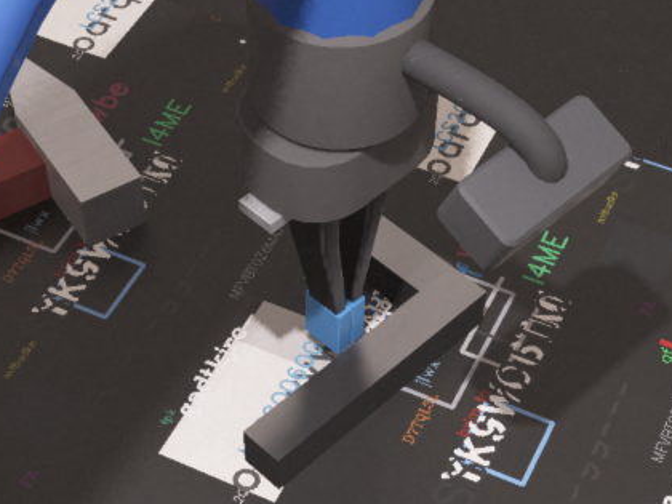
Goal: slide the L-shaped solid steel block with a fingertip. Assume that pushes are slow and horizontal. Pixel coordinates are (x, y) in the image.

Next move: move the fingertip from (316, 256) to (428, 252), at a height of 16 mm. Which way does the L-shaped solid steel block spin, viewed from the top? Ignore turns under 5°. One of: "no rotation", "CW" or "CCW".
CW
